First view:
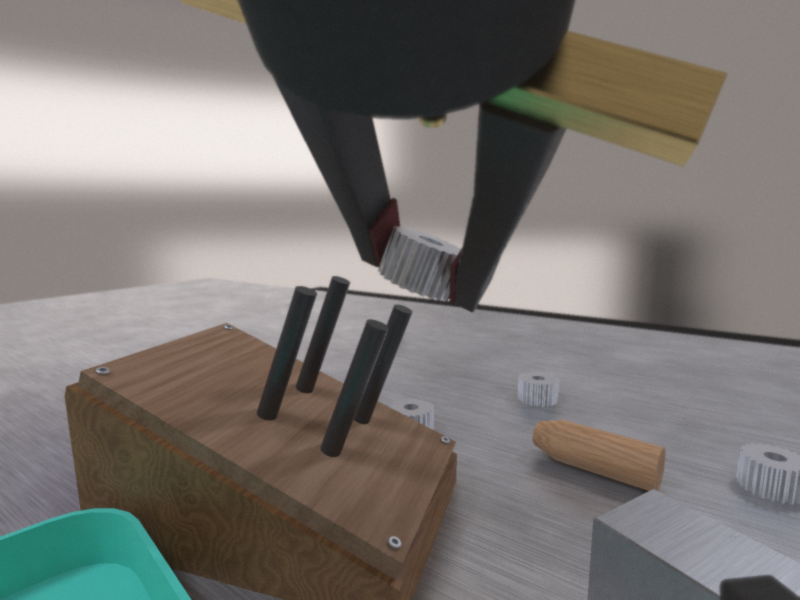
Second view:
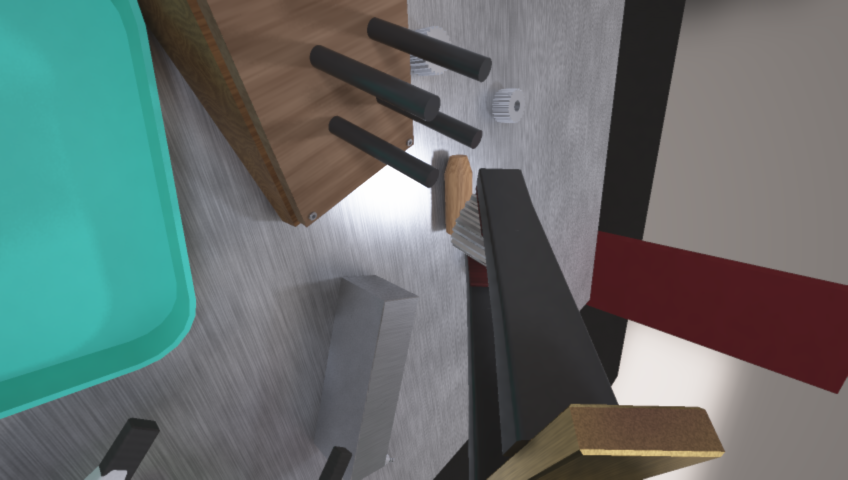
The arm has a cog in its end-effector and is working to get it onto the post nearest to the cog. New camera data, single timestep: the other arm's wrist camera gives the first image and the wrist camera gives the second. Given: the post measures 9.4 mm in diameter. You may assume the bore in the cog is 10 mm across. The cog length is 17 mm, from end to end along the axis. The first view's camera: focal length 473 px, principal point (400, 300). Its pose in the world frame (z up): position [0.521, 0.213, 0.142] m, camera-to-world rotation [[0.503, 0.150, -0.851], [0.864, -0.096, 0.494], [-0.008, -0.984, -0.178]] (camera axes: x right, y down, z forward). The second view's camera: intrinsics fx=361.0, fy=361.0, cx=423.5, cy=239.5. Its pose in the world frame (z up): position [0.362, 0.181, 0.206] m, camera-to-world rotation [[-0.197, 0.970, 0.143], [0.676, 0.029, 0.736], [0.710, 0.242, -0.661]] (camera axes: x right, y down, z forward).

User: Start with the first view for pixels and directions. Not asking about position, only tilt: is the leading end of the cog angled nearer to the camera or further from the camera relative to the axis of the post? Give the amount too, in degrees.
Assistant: 0°
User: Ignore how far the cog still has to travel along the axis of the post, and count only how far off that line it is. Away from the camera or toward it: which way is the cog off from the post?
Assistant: toward
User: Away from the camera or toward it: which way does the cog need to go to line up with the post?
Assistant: away
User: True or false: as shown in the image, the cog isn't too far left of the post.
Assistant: True
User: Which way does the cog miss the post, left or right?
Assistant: right
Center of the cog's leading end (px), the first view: (415, 283)
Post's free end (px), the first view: (377, 324)
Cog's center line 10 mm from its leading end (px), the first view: (424, 259)
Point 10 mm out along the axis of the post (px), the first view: (385, 302)
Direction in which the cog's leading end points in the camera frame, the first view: [-0.34, 0.90, 0.28]
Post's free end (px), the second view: (432, 178)
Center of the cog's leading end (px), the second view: (471, 215)
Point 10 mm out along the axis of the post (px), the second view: (451, 188)
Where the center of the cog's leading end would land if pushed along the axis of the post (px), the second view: (431, 192)
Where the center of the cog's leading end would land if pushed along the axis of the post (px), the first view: (395, 333)
